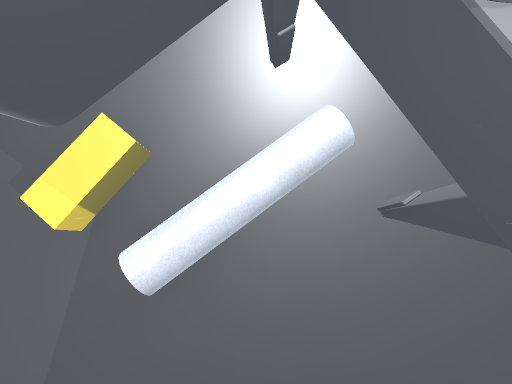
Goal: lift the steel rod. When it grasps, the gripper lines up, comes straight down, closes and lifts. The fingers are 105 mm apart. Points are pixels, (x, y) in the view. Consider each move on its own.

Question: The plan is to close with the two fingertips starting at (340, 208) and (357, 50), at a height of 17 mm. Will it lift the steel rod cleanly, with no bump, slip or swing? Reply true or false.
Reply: false

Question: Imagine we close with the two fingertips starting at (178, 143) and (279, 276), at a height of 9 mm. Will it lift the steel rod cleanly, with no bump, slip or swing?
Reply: Yes.

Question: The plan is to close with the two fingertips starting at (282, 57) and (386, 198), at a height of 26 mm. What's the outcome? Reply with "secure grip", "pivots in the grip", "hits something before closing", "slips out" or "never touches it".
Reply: slips out

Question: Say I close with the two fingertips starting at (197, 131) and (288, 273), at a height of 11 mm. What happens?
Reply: It's held firmly, and lifts cleanly.

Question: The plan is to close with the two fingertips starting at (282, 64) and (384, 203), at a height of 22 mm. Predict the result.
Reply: It slips out of the fingers as they lift.

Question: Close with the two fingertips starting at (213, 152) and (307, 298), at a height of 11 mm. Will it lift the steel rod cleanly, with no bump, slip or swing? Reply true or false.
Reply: true
